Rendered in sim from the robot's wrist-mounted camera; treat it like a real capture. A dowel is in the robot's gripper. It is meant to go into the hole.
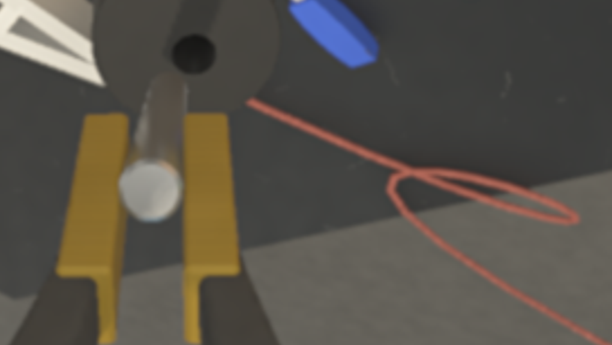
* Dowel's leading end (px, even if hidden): (168, 90)
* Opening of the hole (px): (194, 54)
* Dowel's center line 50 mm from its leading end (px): (156, 156)
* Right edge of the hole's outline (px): (216, 52)
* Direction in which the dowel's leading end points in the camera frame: [0.02, -0.14, 0.99]
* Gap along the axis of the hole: 9.5 mm
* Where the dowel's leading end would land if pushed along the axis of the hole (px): (166, 63)
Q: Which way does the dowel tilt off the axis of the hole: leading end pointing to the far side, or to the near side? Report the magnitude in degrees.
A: Far side, 21.5°
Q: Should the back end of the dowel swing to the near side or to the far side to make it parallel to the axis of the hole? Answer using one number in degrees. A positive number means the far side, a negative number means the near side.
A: 21.5
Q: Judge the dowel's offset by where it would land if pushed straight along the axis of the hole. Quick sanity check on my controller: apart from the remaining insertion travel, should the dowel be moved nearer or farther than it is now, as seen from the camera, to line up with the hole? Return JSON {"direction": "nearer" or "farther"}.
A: {"direction": "nearer"}
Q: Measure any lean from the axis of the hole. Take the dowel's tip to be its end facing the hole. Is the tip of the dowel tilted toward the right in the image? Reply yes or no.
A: yes
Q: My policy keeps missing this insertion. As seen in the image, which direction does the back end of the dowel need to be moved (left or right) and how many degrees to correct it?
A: Right, 1.6 degrees
